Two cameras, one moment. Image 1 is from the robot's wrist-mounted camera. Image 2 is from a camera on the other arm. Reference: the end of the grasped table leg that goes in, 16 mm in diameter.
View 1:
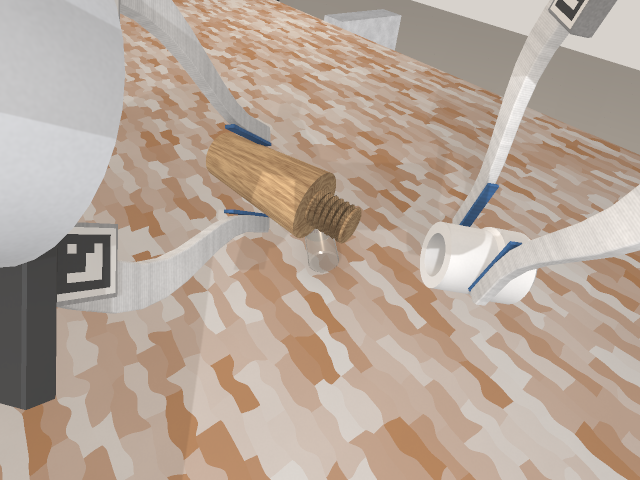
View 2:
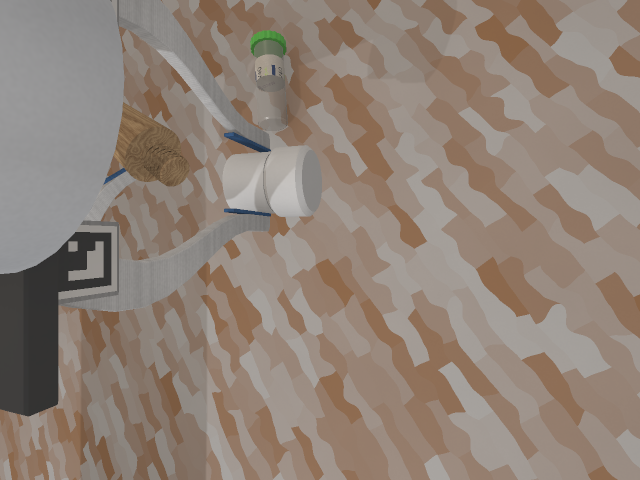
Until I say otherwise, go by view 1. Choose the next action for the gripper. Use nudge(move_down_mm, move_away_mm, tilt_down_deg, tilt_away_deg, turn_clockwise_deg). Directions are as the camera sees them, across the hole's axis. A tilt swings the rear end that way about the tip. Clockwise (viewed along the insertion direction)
nudge(5.1, -4.4, 19, -29, 0)
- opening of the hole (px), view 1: [434, 254]
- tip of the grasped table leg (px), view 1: [351, 226]
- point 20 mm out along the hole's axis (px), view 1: [385, 246]
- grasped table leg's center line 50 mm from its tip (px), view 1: [253, 171]
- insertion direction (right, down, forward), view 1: [0.98, 0.17, 0.14]
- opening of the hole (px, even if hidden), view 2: [238, 184]
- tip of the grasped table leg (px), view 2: [175, 172]
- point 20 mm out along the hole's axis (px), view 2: [200, 186]
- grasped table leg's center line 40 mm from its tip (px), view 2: [128, 134]
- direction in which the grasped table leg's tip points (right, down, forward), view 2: [0.74, 0.56, -0.37]
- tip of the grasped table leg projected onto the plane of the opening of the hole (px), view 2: [238, 169]
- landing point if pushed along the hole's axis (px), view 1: [432, 241]
